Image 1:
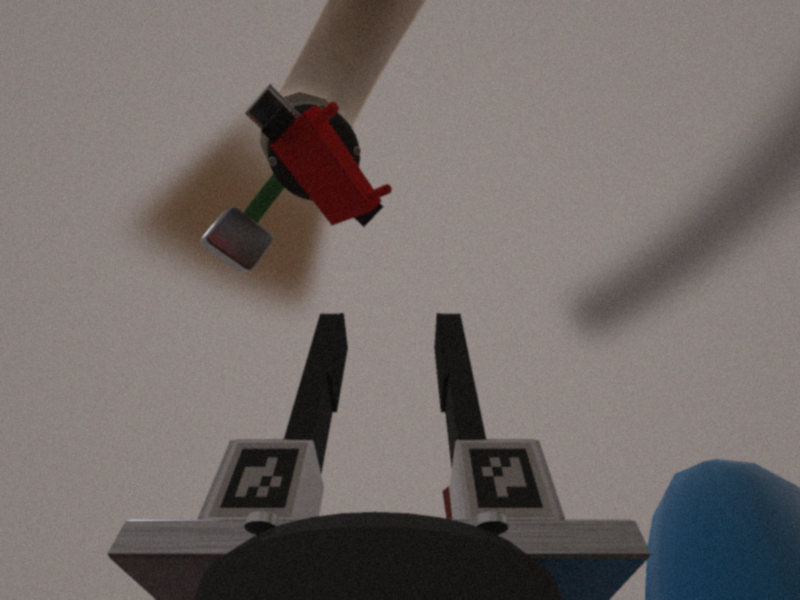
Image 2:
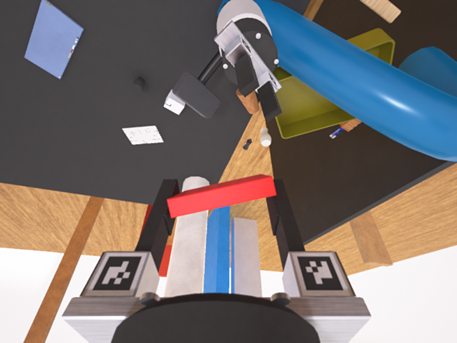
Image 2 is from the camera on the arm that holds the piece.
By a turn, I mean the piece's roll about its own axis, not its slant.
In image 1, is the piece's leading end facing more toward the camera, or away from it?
Toward
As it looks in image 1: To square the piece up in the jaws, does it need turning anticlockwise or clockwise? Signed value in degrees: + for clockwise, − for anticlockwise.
-12.5
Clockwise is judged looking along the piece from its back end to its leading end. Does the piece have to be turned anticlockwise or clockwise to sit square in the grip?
Clockwise
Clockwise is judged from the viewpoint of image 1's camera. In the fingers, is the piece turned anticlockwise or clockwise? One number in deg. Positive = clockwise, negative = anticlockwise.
12.5
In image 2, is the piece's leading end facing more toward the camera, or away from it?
Away
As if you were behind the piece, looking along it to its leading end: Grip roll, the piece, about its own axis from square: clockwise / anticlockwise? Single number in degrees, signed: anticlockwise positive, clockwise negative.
12.5
